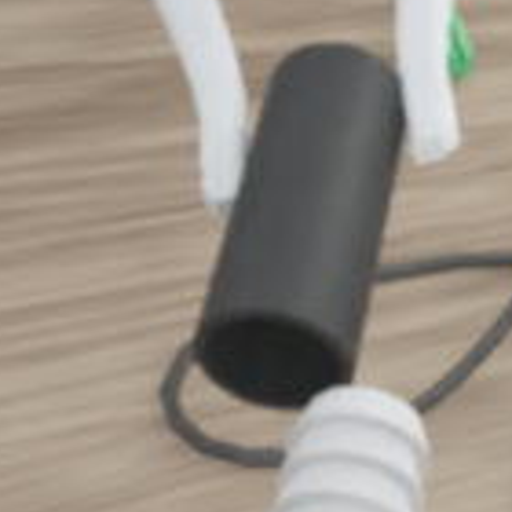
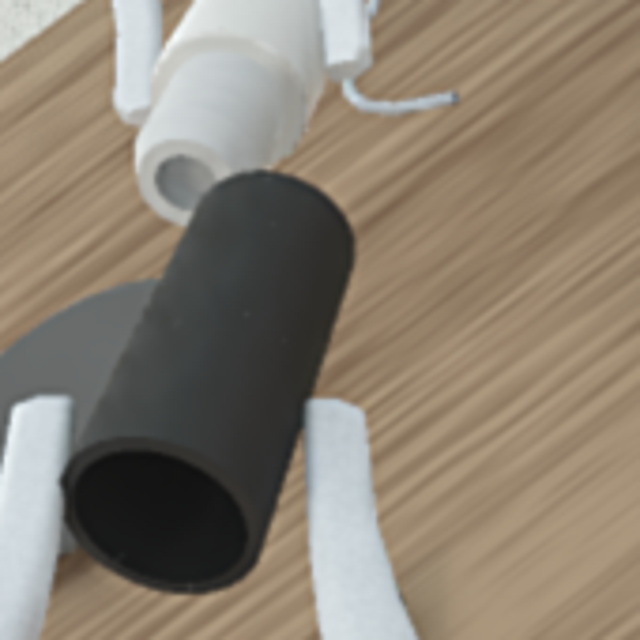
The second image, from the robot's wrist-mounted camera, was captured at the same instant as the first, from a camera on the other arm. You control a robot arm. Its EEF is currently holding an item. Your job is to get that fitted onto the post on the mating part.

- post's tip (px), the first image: [364, 422]
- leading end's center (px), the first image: [272, 363]
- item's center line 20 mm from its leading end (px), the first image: [301, 249]
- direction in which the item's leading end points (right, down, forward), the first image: [-0.18, 0.83, -0.53]
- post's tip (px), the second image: [186, 183]
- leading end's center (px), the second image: [272, 241]
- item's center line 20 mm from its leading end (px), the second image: [233, 337]
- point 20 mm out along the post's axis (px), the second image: [142, 268]
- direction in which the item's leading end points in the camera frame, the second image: [0.28, -0.57, 0.78]
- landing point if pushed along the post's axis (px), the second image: [290, 198]
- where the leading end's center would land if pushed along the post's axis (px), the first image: [256, 427]
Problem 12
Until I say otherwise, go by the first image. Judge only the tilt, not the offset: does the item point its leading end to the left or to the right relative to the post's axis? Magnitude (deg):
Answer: 0°
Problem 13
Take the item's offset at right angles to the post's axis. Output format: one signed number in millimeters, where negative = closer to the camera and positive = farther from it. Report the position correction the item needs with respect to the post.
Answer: -6.3
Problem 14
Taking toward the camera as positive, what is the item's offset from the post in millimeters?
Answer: -6.3 mm
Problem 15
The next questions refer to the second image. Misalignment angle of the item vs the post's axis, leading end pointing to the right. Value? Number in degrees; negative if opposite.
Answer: 0
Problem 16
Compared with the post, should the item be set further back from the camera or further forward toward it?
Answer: Further back
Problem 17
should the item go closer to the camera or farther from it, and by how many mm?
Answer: farther from the camera, 5.0 mm
